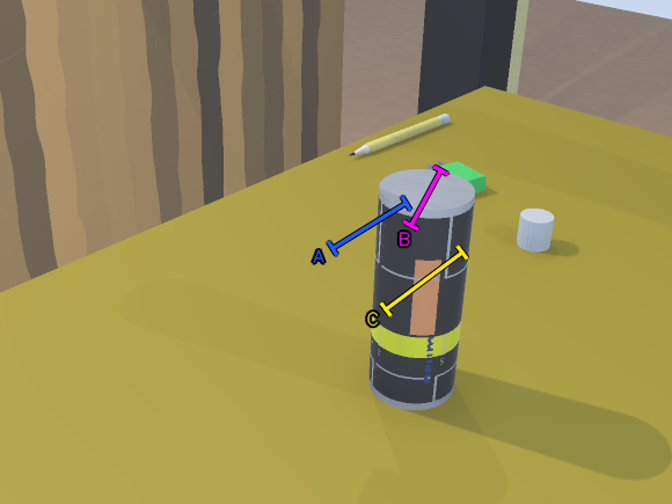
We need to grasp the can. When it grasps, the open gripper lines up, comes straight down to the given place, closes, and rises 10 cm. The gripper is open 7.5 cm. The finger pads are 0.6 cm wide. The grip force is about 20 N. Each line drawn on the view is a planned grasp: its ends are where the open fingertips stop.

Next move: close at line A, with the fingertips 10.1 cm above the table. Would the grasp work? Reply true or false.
false
